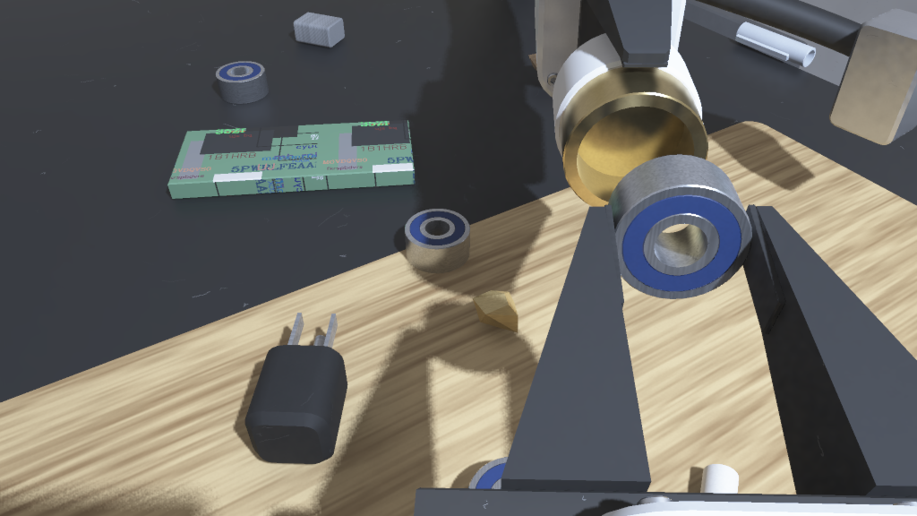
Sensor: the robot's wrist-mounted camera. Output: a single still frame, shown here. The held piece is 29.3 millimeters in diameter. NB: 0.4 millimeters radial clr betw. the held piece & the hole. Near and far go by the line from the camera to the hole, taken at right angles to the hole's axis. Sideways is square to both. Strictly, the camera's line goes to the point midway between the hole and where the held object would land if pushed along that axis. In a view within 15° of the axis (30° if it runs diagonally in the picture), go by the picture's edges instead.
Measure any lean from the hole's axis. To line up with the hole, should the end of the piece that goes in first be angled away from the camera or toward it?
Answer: toward
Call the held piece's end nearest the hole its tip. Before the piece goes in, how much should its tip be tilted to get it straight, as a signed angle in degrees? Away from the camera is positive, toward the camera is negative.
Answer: -6°
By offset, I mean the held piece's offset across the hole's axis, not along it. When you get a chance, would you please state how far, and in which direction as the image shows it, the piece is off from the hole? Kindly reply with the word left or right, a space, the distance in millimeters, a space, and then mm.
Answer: right 5.1 mm
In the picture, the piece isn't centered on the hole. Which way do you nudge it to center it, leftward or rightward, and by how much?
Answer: Leftward, 5.1 mm
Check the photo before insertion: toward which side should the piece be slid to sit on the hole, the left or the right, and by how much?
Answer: The left, 5.1 mm
